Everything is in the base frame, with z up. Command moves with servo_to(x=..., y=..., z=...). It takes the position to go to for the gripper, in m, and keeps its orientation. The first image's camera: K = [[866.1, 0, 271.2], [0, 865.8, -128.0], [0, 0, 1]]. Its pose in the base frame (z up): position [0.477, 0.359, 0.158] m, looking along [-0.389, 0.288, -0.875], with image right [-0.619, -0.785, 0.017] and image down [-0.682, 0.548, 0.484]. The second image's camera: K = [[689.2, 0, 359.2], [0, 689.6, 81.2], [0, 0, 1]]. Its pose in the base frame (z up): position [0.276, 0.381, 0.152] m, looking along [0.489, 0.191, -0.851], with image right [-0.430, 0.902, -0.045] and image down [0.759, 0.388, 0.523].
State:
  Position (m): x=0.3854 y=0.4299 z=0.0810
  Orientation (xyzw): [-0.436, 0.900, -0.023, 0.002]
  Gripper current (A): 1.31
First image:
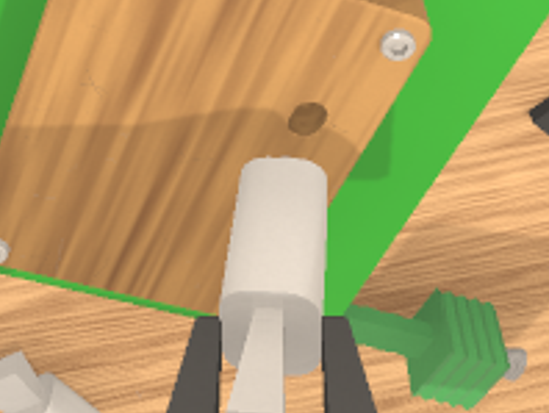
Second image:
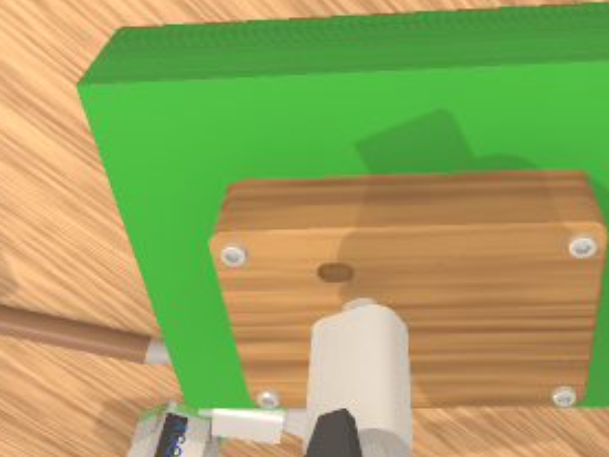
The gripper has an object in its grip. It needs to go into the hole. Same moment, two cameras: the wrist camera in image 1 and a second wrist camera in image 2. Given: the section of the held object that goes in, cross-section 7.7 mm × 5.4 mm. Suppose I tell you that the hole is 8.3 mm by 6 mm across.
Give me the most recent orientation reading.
[-0.436, 0.900, -0.023, 0.002]
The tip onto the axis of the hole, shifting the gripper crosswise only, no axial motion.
servo_to(x=0.3866, y=0.4241, z=0.0810)
